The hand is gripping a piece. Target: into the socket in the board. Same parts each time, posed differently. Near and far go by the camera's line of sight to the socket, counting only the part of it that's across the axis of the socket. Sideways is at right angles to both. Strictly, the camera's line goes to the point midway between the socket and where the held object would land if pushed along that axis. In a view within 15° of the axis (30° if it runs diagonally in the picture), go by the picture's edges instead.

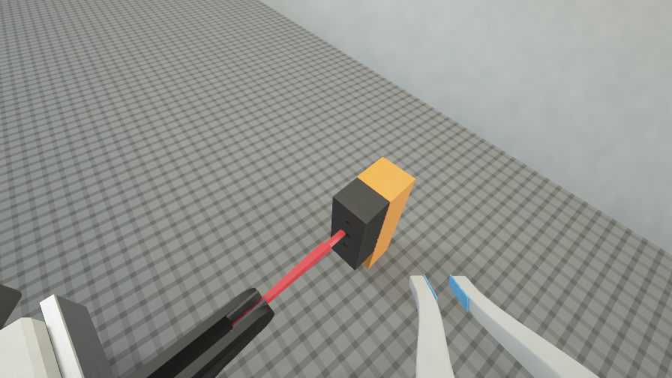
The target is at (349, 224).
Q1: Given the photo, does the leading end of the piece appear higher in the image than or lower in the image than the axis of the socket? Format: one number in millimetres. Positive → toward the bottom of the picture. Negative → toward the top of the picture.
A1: 0.7

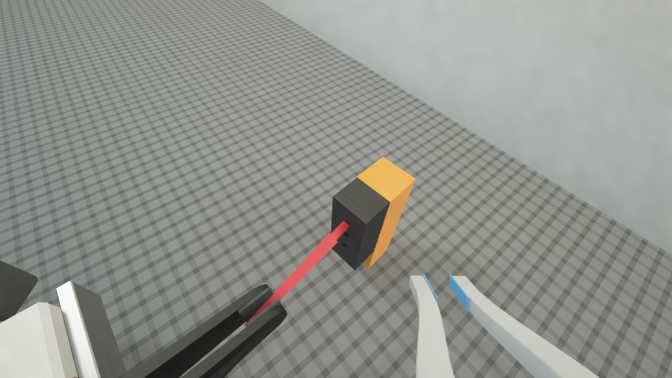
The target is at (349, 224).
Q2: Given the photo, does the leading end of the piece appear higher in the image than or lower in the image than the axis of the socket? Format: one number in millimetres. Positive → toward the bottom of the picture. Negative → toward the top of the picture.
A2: -1.2

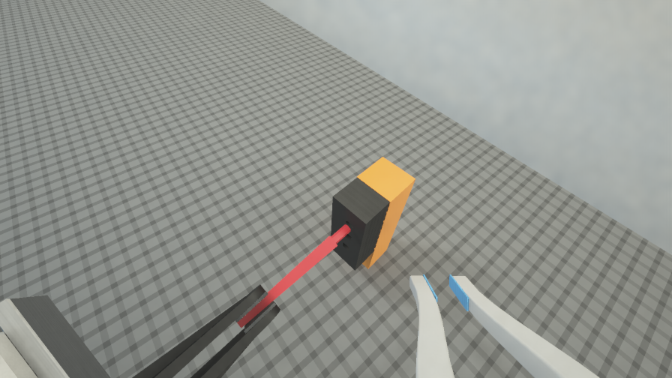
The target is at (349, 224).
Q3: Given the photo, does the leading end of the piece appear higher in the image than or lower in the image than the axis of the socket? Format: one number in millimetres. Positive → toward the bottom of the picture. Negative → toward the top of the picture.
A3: 1.1

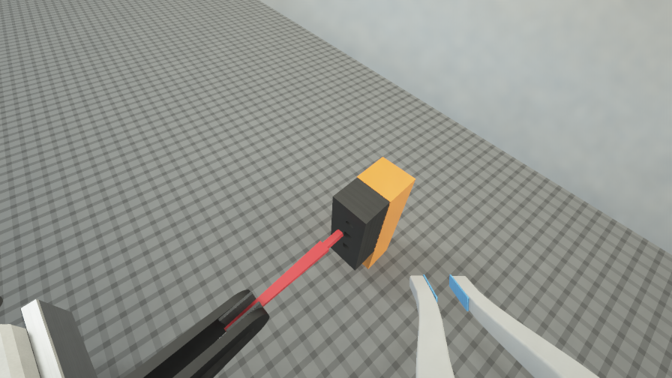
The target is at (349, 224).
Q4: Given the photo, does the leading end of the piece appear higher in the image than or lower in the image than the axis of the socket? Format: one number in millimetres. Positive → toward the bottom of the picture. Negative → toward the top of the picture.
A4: 0.0

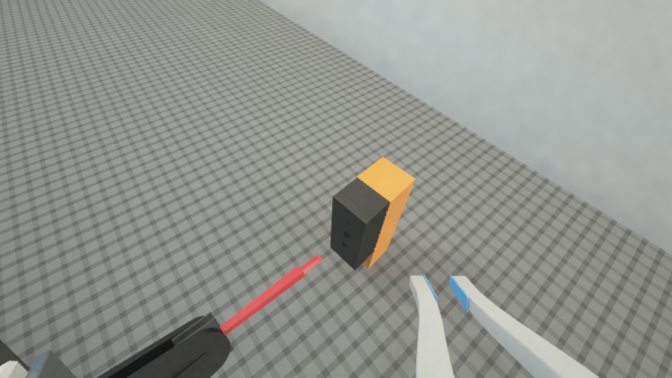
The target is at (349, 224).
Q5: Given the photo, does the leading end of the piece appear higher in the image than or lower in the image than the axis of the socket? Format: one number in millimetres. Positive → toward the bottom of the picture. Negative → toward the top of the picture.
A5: 2.5

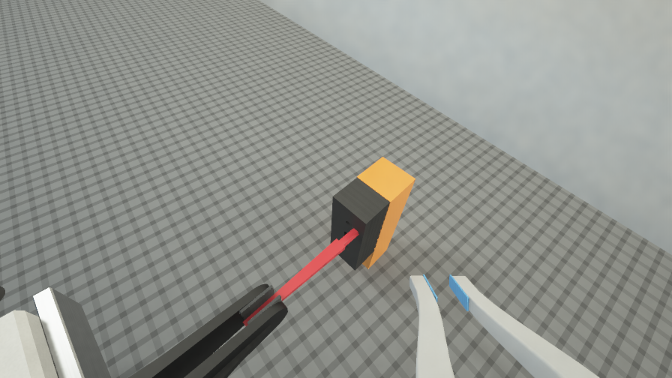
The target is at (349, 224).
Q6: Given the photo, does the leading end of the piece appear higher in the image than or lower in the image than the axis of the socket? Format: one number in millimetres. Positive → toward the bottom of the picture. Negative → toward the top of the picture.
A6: 5.2

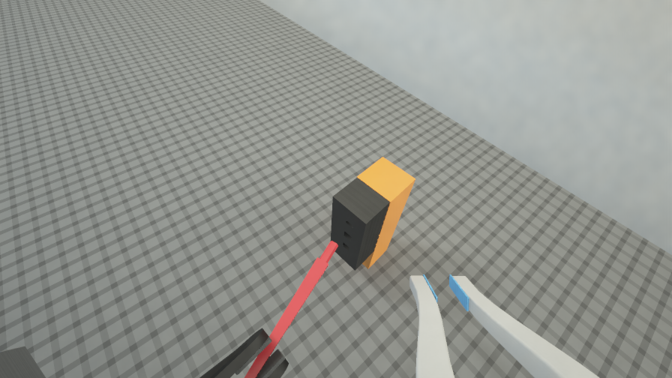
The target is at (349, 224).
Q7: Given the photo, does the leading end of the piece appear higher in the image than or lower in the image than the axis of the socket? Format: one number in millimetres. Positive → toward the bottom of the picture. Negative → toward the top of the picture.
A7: 2.3

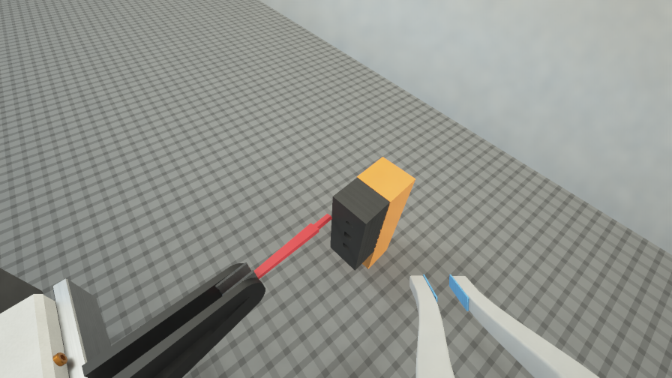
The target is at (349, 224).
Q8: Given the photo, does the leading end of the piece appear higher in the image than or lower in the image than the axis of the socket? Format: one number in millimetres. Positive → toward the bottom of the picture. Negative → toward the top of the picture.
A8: -11.3
